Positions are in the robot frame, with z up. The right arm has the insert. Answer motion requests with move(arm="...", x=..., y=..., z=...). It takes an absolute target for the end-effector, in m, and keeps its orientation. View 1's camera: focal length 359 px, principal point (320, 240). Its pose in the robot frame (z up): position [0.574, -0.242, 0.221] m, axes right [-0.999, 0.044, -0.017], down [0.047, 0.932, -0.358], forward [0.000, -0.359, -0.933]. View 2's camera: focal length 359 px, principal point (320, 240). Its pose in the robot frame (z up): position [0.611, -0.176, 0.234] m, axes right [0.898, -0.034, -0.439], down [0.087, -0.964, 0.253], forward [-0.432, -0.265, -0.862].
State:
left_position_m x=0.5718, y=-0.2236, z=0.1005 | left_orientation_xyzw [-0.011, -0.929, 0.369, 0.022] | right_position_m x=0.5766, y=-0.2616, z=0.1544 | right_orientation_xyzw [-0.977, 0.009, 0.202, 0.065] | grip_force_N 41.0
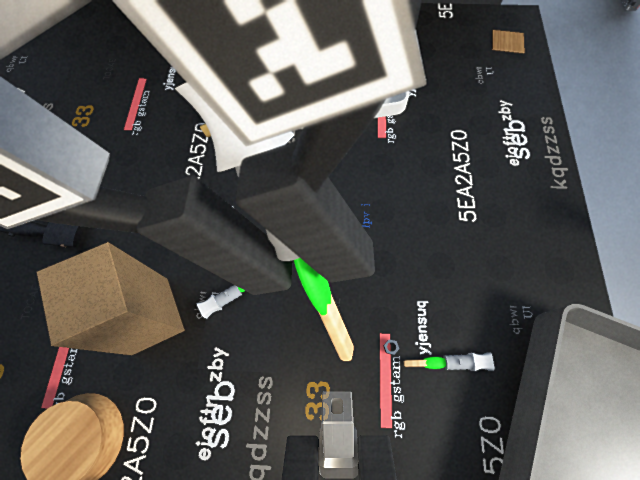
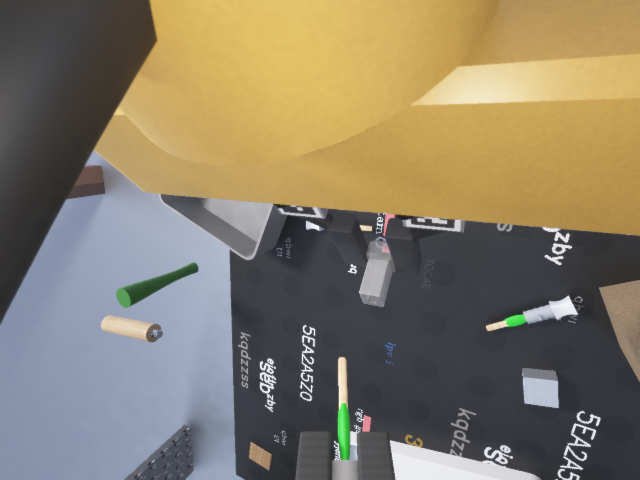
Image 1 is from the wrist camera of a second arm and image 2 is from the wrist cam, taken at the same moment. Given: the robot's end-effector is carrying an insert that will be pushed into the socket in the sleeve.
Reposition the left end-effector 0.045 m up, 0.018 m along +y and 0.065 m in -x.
move(arm="left", x=0.5068, y=-0.2056, z=0.1455)
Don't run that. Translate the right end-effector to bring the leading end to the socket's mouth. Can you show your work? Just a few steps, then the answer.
Now at x=0.5766, y=-0.2616, z=0.1544
Move by x=0.0025, y=0.0117, z=-0.0231
x: 0.5766 + 0.0025 = 0.5791
y: -0.2616 + 0.0117 = -0.2499
z: 0.1544 - 0.0231 = 0.1313
Answer: move(arm="right", x=0.5791, y=-0.2499, z=0.1313)
